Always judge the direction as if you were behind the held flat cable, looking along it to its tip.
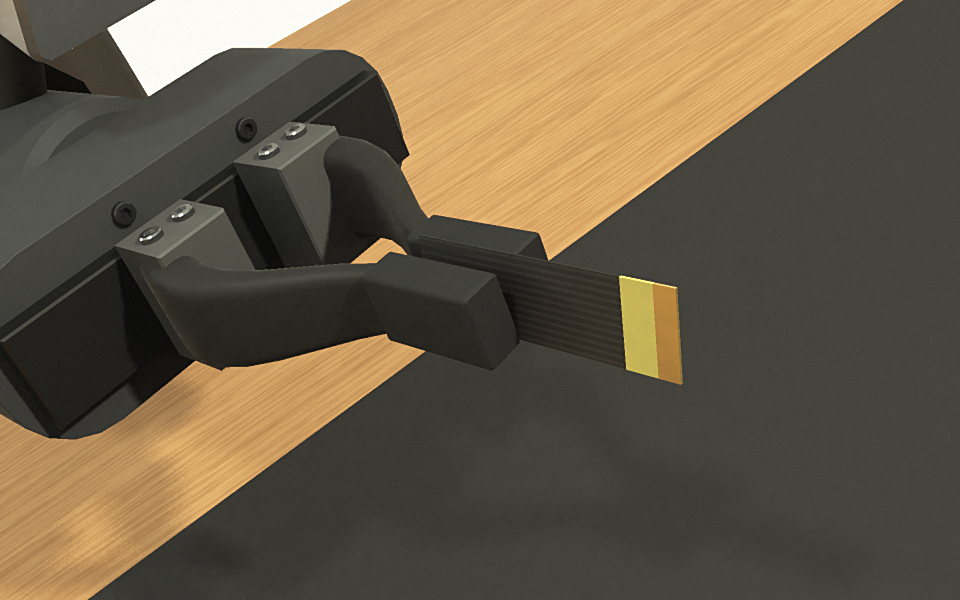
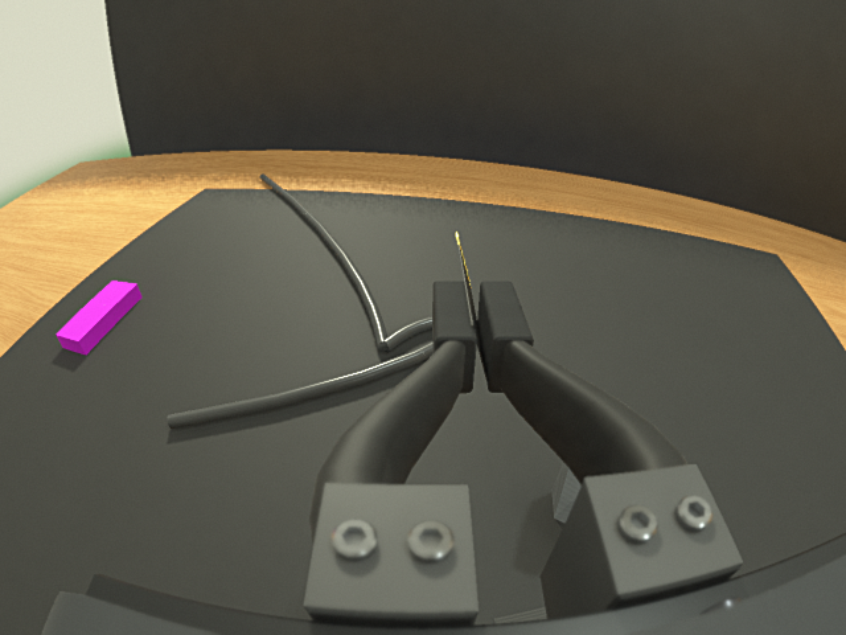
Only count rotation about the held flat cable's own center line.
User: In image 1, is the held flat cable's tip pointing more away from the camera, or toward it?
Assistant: toward
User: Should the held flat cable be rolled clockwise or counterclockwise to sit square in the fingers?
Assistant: clockwise
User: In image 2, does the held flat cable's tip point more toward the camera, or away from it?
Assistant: away
